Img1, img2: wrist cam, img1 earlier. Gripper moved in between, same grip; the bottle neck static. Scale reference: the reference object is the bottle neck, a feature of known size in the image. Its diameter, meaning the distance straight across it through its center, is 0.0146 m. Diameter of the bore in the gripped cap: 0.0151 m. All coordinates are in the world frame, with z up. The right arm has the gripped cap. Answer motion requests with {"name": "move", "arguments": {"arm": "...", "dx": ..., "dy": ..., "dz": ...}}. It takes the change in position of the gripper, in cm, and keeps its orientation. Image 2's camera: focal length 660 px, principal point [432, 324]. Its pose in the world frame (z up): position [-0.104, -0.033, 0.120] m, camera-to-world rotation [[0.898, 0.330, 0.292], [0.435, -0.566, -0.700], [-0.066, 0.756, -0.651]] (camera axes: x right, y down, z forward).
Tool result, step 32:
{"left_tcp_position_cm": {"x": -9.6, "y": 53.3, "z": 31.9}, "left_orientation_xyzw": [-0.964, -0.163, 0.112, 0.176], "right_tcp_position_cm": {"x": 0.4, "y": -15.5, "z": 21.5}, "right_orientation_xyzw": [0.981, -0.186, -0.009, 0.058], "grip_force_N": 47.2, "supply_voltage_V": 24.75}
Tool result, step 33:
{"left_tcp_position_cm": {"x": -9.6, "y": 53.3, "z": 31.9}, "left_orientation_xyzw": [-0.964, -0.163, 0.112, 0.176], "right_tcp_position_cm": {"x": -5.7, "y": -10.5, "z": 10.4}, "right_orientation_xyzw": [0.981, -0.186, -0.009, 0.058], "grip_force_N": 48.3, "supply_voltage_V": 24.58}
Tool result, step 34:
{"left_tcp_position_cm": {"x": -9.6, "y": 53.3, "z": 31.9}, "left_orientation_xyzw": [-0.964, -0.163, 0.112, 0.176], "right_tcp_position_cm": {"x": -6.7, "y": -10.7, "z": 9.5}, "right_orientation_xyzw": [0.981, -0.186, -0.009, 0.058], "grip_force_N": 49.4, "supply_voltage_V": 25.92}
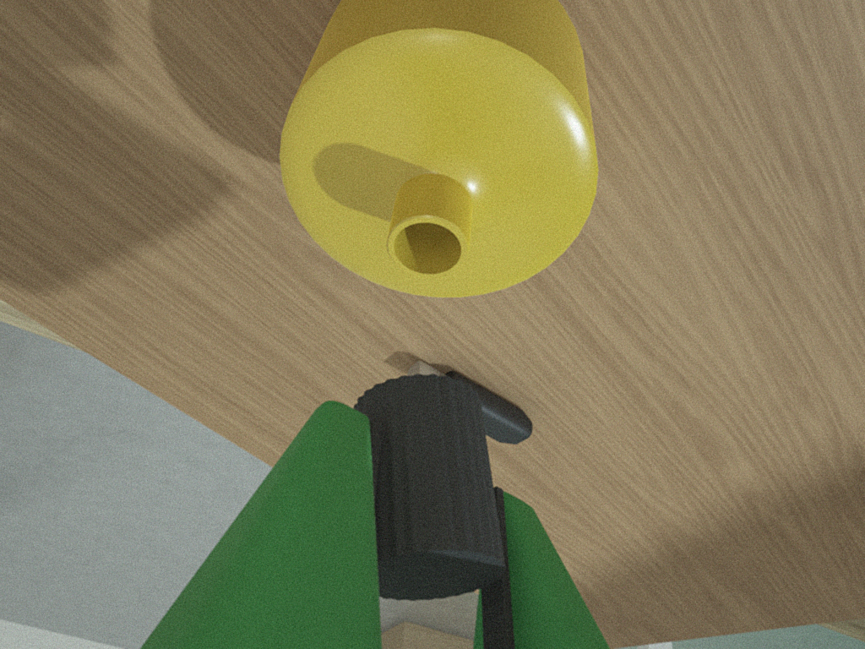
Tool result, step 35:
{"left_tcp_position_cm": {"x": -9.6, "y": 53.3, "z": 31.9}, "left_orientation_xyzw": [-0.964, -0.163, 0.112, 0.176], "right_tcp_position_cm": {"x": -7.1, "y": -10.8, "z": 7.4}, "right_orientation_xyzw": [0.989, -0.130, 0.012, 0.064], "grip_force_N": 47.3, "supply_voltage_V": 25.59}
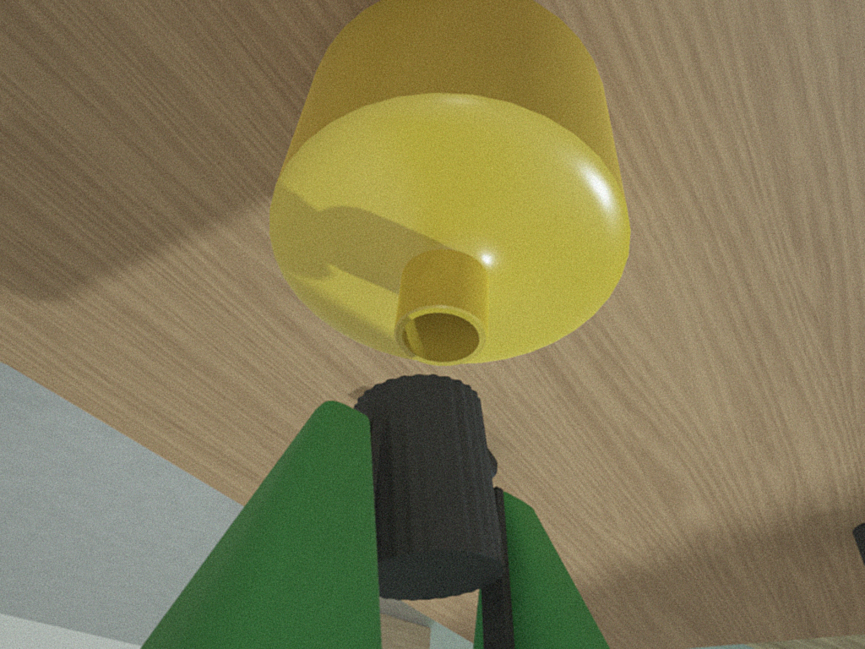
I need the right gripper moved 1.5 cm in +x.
{"name": "move", "arguments": {"arm": "right", "dx": 1.5, "dy": 0.0, "dz": 0.0}}

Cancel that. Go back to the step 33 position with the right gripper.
{"name": "move", "arguments": {"arm": "right", "dx": 1.4, "dy": 0.3, "dz": 3.0}}

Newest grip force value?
47.3 N

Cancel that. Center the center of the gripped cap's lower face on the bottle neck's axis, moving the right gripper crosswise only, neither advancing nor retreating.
{"name": "move", "arguments": {"arm": "right", "dx": 0.1, "dy": 0.4, "dz": 0.0}}
